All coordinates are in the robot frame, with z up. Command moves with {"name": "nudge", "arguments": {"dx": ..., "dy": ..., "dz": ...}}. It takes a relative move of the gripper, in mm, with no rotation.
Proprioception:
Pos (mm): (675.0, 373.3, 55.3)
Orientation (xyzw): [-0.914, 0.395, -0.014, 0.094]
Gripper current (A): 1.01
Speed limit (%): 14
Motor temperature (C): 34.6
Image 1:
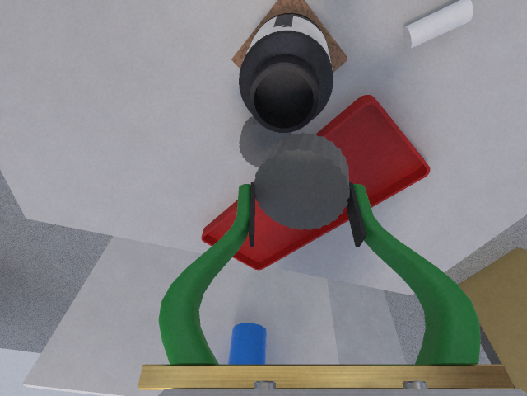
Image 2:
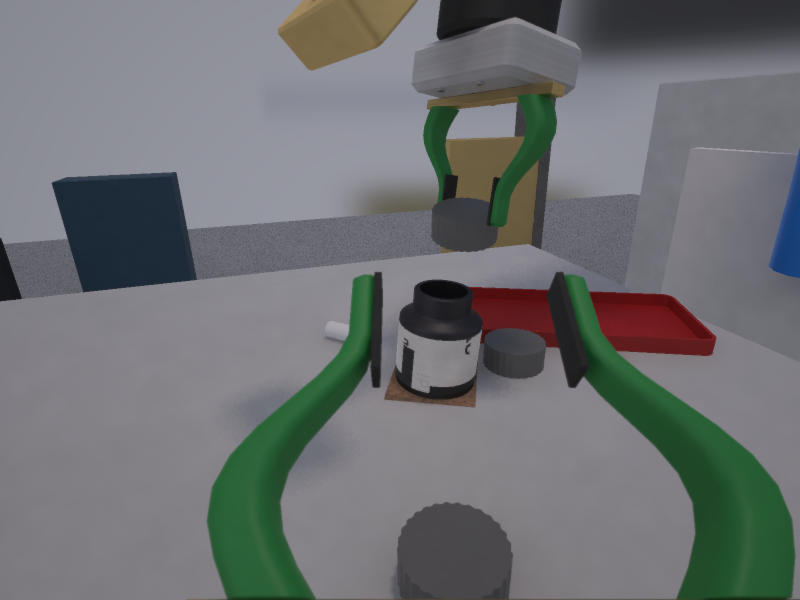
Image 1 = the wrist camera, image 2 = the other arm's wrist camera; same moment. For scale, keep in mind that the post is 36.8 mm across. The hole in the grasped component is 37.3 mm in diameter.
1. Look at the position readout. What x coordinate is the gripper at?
675.0
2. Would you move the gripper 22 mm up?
{"name": "nudge", "arguments": {"dx": 0.0, "dy": 0.0, "dz": 22.0}}
